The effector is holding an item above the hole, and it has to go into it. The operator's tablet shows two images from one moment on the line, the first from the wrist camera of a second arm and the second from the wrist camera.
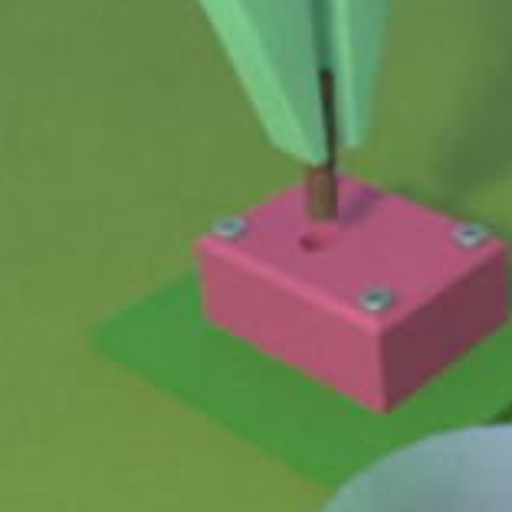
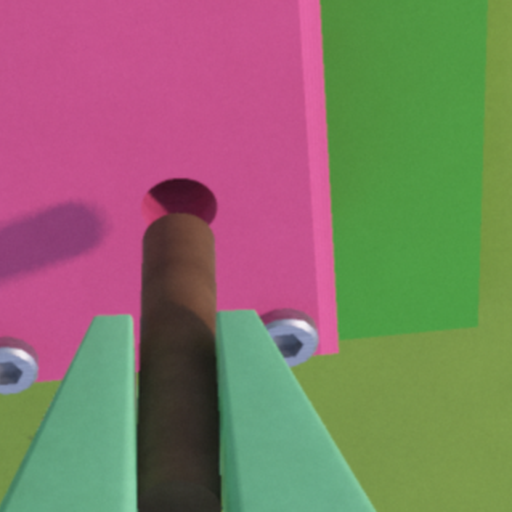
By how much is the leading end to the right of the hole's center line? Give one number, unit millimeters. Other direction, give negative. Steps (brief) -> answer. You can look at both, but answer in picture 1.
Leading end at (322, 214), hole at (317, 241)
Gap along the axis ≈ 7.9 mm
Pushed straight in, it lands at (325, 245)
Its miss has a component of 7.7 px to the right
Scale that way ≈ 4.78 px/mm
Offset = 7.7 / 4.78 = 1.6 mm
=> 1.6
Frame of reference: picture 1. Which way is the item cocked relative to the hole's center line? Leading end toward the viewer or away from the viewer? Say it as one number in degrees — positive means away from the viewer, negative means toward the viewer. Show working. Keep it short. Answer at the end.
If it were straight, the item would be seen about 58° from end-on
It's seen about 57° from end-on
Its rear end leans 58 - 57 = 1° toward the viewer, so its leading end points away from the viewer
=> 1
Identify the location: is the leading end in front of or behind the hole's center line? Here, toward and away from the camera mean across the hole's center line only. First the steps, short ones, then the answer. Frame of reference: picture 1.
Picture 1: leading end at (322, 214), hole at (317, 241)
Picture 2: leading end at (178, 242), hole at (179, 208)
Let g be the gap along the axis, d the offset away from picture 1's camera, and s the offset to the right in picture 1
s ≈ 1.6 mm
In picture 1 it looks 5.6 mm out along the axis: 0.84 g + 0.54 d = 5.6
In picture 2 it looks -0.2 mm across the axis (right is positive): -0.59 d - 0.81 s = -0.2
Solving: g = 7.9 mm, d = -1.9 mm
=> in front
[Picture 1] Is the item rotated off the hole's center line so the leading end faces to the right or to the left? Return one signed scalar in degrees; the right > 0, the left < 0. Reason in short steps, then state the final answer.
Leading end at (322, 214)
10 mm back along its center line: (320, 174)
If it were straight, that would be at (318, 173)
The difference has a component of 2.7 px to the right
At about 4.92 px/mm, that's 2.7 / 4.92 = 0.5 mm
Its rear end leans asin(0.5 / 10) = 3° that way, so its leading end points to the left
=> -3
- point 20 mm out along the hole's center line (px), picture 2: (185, 355)
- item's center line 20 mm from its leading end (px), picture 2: (178, 392)
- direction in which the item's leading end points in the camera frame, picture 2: [0.04, -0.67, 0.74]
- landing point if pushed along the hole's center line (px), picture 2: (176, 187)
